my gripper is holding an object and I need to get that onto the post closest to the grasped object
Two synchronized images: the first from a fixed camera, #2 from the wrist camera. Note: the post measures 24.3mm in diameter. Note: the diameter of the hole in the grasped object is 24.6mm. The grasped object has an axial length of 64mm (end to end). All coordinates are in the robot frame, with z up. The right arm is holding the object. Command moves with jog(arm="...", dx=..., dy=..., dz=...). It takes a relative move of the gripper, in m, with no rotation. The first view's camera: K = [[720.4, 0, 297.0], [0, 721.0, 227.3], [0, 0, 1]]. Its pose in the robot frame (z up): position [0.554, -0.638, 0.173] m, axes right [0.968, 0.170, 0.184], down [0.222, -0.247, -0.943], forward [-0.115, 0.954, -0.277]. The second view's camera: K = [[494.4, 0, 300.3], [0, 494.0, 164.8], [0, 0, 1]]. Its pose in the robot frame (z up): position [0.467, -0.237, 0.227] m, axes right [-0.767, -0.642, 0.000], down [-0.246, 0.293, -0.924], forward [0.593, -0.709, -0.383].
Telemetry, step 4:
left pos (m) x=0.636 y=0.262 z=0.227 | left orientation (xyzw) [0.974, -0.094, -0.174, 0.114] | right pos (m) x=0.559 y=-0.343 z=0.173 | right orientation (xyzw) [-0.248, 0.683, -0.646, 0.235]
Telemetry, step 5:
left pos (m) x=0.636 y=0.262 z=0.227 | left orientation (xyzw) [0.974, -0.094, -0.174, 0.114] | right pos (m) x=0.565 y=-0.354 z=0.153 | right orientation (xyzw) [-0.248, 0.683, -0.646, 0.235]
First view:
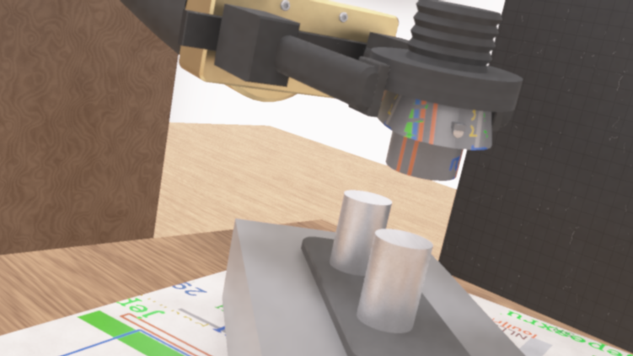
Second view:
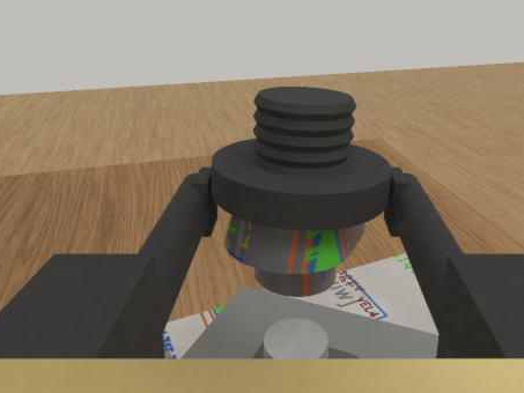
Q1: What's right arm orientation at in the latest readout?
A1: [-0.248, 0.683, -0.646, 0.235]

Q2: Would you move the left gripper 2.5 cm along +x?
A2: jog(arm="left", dx=0.025, dy=0.000, dz=0.000)

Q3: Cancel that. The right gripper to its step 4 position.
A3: jog(arm="right", dx=-0.006, dy=0.011, dz=0.020)
